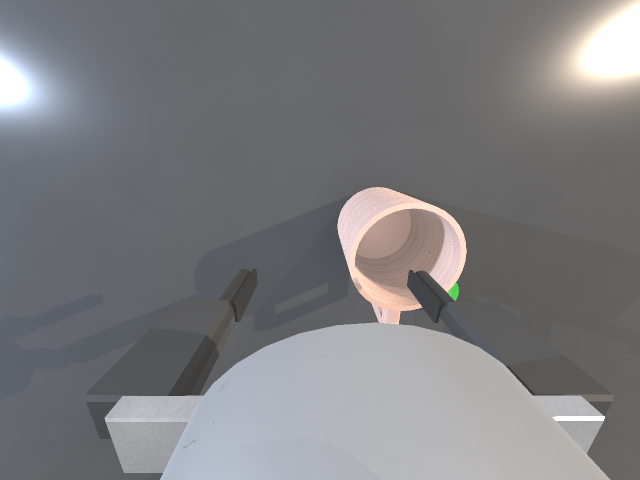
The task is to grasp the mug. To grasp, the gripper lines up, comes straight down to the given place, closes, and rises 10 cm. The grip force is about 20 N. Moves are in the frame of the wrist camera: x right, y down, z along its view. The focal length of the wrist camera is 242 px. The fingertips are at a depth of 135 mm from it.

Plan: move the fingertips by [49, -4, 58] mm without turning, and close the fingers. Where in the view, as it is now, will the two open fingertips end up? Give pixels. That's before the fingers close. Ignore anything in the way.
[337, 260] and [442, 261]

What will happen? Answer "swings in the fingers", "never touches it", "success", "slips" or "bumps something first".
success

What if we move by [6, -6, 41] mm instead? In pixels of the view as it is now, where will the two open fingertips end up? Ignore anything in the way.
[280, 260] and [395, 261]

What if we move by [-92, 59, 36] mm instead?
[139, 353] and [259, 353]
